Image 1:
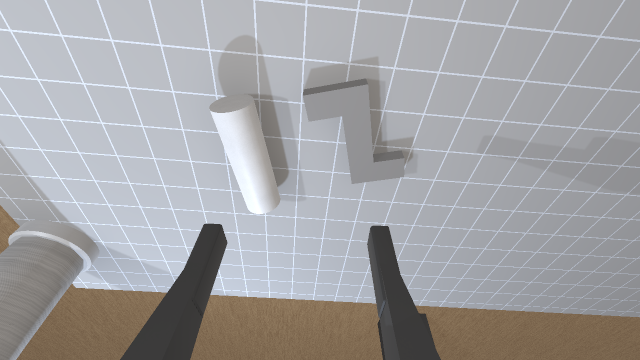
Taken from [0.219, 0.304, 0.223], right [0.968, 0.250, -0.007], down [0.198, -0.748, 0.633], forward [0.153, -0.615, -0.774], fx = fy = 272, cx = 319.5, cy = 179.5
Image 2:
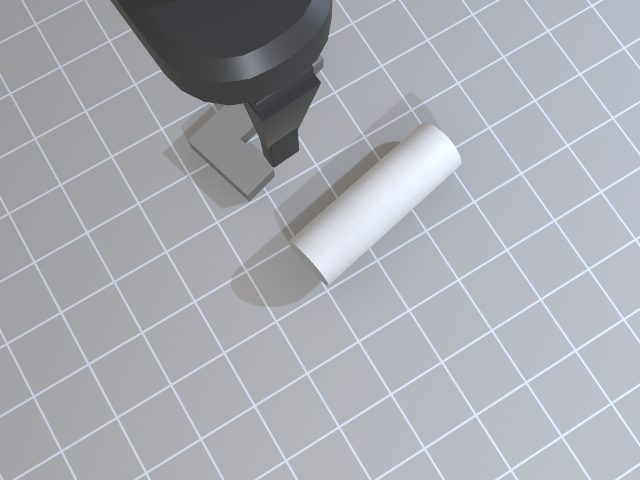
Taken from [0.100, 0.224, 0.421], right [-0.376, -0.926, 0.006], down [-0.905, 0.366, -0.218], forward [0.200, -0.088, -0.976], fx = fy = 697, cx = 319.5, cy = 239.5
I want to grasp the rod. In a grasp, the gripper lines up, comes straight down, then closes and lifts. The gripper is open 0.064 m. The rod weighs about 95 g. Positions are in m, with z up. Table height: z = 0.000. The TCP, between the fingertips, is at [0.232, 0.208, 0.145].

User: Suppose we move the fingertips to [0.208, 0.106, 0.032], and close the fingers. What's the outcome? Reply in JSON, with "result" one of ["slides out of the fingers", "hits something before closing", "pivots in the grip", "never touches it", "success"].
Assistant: {"result": "slides out of the fingers"}

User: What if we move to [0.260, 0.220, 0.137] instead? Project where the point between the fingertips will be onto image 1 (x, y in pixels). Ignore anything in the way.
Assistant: [362, 215]

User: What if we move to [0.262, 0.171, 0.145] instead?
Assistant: [337, 285]
